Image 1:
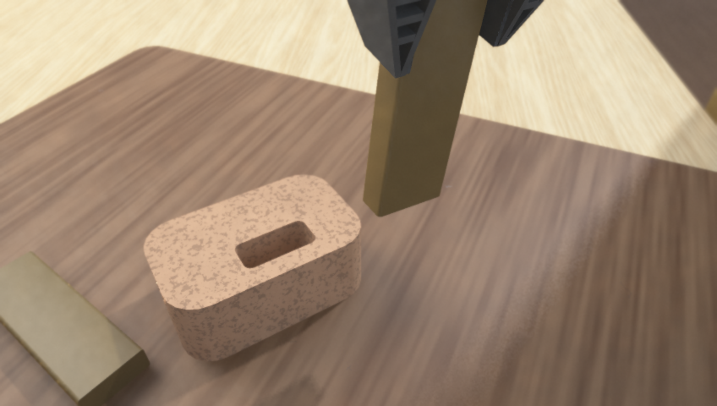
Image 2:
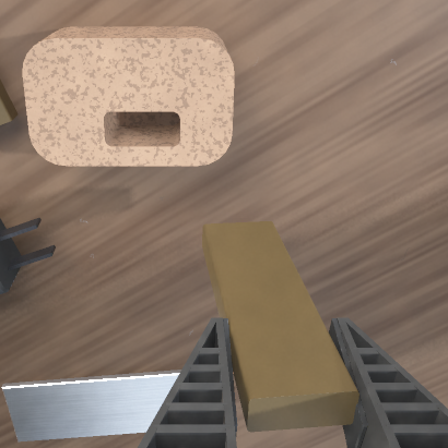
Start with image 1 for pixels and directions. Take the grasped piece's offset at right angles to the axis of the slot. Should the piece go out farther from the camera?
Yes

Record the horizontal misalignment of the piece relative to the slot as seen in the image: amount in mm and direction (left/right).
38.2 mm right

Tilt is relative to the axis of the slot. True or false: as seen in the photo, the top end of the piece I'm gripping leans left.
False
